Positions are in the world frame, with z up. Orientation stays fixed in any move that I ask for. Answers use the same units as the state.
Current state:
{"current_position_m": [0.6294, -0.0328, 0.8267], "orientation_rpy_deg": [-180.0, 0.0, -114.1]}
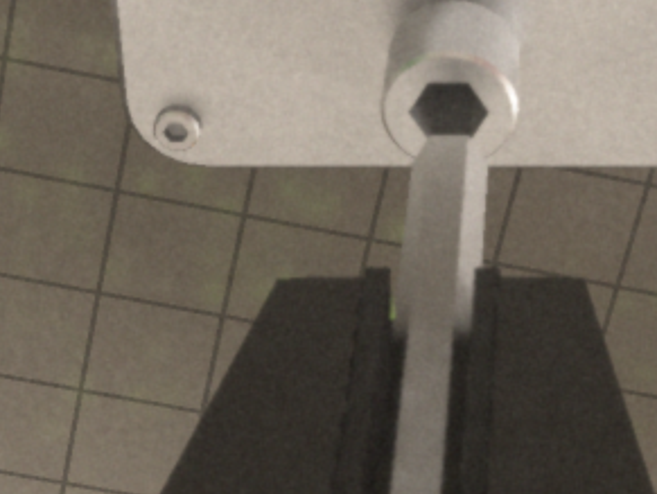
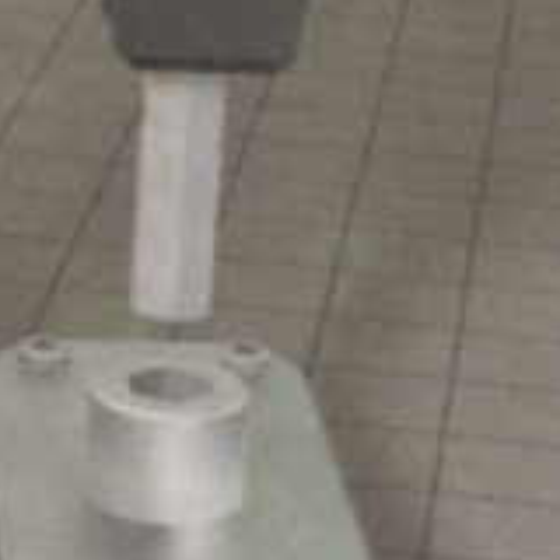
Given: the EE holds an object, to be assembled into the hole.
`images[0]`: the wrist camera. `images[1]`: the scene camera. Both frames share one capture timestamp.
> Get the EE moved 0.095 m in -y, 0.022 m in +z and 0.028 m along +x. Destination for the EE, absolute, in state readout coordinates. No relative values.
[0.6574, -0.1278, 0.8487]
